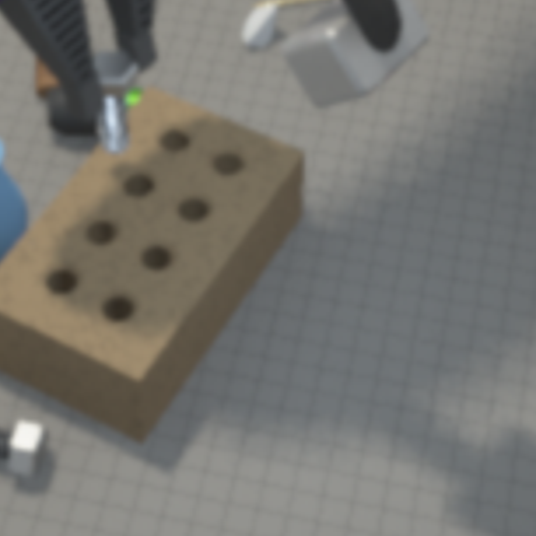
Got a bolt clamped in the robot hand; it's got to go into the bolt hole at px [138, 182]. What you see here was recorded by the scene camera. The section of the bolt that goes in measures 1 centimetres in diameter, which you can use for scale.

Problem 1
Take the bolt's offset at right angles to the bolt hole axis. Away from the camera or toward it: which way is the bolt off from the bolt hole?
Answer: away
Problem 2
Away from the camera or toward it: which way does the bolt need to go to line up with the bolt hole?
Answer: toward
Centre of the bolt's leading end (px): (115, 144)
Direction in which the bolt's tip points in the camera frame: [0.03, 0.76, 0.65]
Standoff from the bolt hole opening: 11.3 mm
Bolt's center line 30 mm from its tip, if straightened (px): (112, 84)
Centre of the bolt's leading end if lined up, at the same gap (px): (137, 160)
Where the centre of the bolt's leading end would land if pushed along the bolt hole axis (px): (116, 166)
